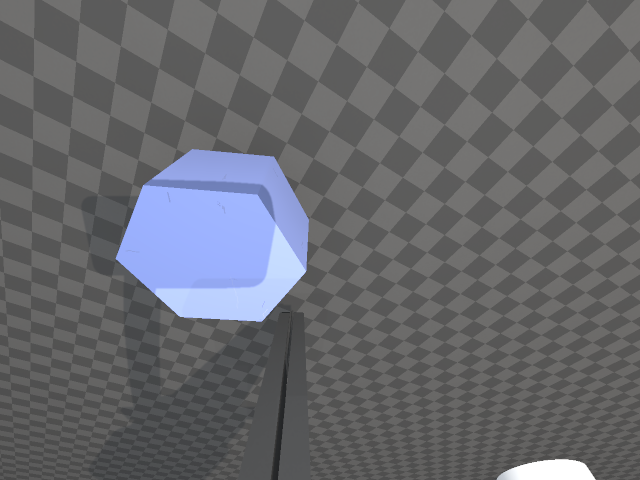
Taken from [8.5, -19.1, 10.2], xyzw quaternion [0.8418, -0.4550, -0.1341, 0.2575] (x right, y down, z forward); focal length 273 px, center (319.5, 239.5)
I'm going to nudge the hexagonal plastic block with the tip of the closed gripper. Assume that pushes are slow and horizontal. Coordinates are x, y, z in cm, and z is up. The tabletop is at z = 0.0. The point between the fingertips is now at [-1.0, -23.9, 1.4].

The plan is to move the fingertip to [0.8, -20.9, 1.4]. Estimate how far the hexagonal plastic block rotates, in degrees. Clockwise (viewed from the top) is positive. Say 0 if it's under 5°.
0

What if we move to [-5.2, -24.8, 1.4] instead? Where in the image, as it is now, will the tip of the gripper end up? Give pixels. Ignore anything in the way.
[268, 367]

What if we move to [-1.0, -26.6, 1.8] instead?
[338, 345]
